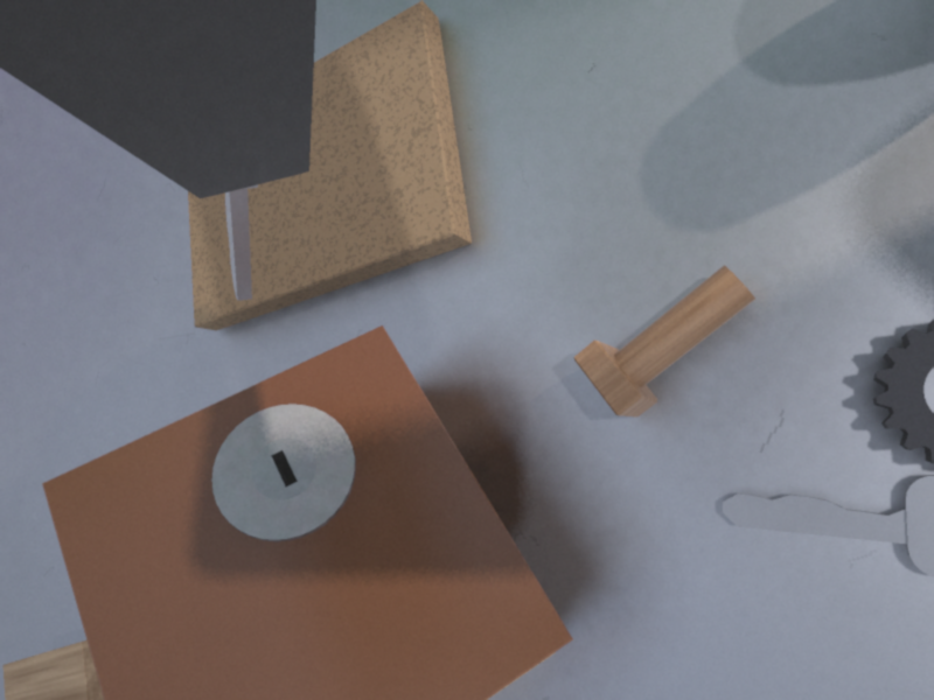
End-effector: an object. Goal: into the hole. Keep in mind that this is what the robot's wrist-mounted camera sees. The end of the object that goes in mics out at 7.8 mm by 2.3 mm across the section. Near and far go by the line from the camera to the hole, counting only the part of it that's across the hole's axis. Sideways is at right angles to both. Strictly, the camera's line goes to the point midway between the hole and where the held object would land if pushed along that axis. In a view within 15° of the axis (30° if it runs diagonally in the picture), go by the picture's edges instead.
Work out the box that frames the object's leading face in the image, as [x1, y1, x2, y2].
[233, 284, 249, 296]
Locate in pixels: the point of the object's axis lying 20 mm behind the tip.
(236,216)
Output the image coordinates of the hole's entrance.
(284,468)
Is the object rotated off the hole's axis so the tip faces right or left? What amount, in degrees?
left, 11°
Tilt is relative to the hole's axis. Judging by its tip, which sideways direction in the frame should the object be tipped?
Right
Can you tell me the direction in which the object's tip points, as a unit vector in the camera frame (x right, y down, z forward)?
[-0.27, 0.47, 0.84]
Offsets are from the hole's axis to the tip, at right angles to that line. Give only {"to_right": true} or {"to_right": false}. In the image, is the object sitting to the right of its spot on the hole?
{"to_right": true}
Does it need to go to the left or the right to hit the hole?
left
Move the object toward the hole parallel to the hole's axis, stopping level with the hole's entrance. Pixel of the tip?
(288,386)
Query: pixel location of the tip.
(241,290)
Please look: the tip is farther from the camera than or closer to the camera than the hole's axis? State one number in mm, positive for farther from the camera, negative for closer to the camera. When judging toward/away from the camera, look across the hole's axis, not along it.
17.3
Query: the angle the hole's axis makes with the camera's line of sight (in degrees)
22°
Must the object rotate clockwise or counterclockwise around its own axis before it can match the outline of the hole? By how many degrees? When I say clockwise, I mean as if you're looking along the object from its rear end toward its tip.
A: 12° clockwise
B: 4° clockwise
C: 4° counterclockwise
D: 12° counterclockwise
D
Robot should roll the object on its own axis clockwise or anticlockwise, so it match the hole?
anticlockwise
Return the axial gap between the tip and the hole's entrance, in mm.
39.9 mm
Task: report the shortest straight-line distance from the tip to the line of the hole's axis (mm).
19.6 mm
